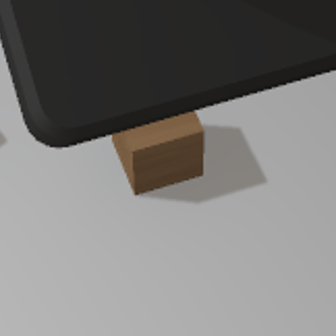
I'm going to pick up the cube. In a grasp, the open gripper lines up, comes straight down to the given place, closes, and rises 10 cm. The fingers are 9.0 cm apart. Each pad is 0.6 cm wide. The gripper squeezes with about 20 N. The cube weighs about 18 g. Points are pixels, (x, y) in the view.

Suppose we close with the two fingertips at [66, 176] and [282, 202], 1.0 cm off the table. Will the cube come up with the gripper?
No
